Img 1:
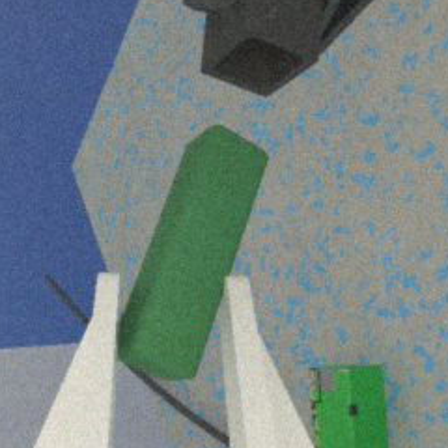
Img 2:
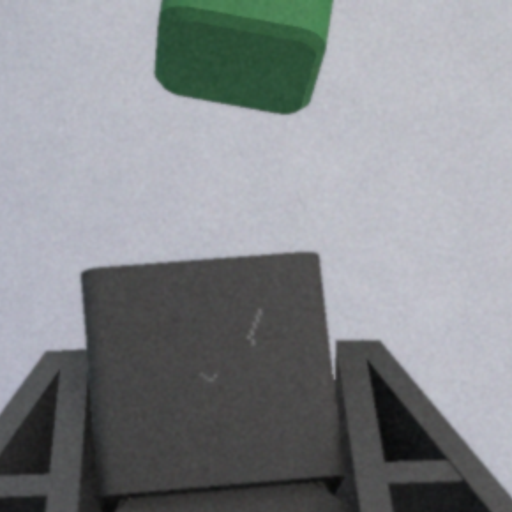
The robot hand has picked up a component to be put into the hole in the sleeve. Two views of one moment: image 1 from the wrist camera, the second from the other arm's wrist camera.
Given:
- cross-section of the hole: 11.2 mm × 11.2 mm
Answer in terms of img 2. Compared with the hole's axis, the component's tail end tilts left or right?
right
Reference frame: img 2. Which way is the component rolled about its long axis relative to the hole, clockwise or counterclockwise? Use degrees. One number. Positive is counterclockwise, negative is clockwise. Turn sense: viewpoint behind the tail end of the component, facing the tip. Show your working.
Across its tip, its midline runs from [163, 56] to [307, 83]
Matched to the hole, that would run from [163, 58] to [308, 81]
So it's rolled about 3° counterclockwise
Answer: 3
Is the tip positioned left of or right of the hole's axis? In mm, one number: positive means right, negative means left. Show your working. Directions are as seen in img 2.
Tip at [235, 69], hole at [198, 299]
Gap along the axis ≈ 15.5 mm
Pushed straight in, it lands at [260, 296]
Its miss has a component of 61.8 px right
Scale that way ≈ 15.87 px/mm
Offset = 61.8 / 15.87 = 3.9 mm
Answer: 3.9
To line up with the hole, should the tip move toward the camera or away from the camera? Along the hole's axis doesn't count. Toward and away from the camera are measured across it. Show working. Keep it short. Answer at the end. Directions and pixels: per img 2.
Img 2: tip at [235, 69], hole at [198, 299]
Img 1: tip at [227, 149], hole at [257, 65]
Let g be the gap along the axis, d the offset away from img 2's camera, and s the offset to the right in img 2
s ≈ 3.9 mm
In img 2 it looks 14.5 mm out along the axis: 0.95 g - 0.32 d + 0.01 s = 14.5
In img 1 it looks 12.1 mm out along the axis: 0.84 g + 0.42 d - 0.33 s = 12.1
Solving: g = 15.5 mm, d = 0.9 mm
Answer: toward
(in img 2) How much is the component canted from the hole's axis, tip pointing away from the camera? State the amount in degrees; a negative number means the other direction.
-3
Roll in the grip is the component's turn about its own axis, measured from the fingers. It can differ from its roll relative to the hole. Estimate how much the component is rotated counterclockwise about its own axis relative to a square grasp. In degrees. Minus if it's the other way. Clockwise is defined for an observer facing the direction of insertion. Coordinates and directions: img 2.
-24
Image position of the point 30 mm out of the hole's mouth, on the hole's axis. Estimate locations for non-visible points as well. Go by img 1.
[242, 243]
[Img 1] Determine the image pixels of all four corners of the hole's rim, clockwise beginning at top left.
[209, 70], [249, 36], [308, 60], [264, 91]
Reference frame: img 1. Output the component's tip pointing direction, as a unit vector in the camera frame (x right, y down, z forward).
[0.34, -0.91, 0.24]
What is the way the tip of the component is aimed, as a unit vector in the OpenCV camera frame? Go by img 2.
[-0.15, 0.97, -0.22]
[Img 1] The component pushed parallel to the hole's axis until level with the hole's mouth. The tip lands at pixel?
[235, 58]
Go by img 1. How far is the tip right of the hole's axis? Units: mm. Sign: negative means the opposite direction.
-3.5
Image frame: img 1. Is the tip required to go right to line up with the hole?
yes
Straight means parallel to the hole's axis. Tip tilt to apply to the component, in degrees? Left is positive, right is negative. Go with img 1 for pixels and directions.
+13°
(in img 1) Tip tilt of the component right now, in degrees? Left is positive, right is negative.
-13°
